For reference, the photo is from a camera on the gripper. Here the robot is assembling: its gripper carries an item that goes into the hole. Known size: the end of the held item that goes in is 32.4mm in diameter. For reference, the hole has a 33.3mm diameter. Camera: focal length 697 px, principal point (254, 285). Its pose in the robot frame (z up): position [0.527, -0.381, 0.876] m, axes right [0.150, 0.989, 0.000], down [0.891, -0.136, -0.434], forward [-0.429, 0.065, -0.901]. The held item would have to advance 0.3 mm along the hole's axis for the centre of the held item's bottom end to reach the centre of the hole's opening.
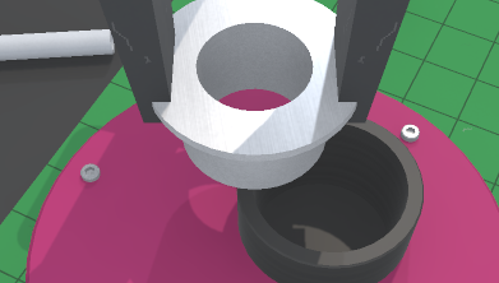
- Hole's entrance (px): (330, 184)
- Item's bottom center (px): (254, 128)
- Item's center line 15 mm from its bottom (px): (254, 81)
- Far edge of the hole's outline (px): (333, 122)
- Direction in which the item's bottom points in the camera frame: [0.00, 0.44, 0.90]
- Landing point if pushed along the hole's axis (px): (254, 129)
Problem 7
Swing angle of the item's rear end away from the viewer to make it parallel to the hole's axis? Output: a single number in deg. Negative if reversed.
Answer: -1
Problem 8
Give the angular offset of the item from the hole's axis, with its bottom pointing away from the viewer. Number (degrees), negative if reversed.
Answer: -1
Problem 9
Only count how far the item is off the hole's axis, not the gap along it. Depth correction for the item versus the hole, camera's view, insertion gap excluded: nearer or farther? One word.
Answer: nearer
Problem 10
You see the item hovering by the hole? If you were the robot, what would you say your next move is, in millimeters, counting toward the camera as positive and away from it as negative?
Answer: +13.1 mm
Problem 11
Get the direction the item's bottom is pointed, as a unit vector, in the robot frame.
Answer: [0.01, 0.00, -1.00]
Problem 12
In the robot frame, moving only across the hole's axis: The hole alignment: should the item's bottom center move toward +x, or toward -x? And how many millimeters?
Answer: +x, 16.8 mm
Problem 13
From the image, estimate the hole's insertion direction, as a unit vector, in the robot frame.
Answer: [0.00, 0.00, -1.00]
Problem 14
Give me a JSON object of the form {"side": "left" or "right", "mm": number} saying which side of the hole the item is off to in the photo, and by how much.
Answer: {"side": "left", "mm": 17.5}
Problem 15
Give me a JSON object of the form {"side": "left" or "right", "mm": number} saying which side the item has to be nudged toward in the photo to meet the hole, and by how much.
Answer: {"side": "right", "mm": 17.5}
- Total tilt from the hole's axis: 1 degree
